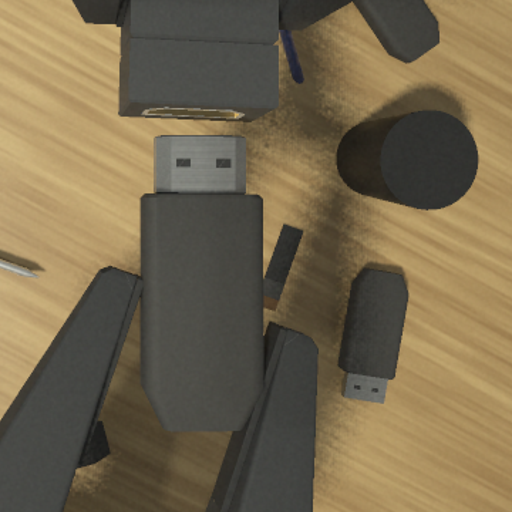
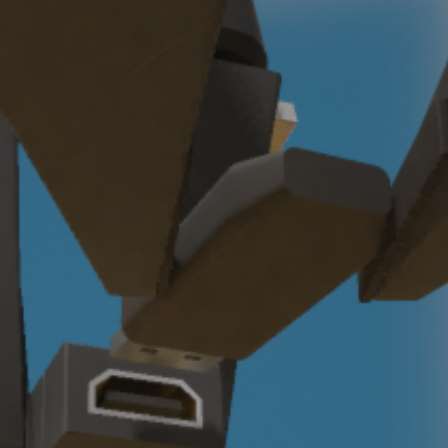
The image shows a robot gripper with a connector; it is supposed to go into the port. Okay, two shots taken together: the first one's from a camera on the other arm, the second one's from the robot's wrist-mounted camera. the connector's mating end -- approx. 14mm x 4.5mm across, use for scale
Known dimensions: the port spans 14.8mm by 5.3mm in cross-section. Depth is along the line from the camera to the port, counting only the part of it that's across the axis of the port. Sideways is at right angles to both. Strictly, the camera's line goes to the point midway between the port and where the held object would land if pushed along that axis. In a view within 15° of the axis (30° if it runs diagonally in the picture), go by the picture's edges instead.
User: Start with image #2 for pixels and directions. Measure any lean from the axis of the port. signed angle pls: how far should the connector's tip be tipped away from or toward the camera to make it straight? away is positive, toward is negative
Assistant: -2°

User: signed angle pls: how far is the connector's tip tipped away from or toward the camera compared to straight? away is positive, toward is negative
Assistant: +2°

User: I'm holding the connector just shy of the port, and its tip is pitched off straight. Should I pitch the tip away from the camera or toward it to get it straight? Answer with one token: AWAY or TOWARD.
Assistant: TOWARD

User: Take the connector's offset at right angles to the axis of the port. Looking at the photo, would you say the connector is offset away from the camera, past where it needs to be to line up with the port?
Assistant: Yes

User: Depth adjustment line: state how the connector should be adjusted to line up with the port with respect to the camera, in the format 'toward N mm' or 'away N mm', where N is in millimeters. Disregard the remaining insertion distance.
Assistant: toward 4.0 mm

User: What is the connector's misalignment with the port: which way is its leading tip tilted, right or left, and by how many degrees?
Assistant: Left, 4 degrees

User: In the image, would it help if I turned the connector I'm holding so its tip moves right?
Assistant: Yes

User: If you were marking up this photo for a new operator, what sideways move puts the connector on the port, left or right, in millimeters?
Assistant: Right, 2.9 mm

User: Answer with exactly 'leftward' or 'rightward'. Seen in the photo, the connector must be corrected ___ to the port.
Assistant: rightward

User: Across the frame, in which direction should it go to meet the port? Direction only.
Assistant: right
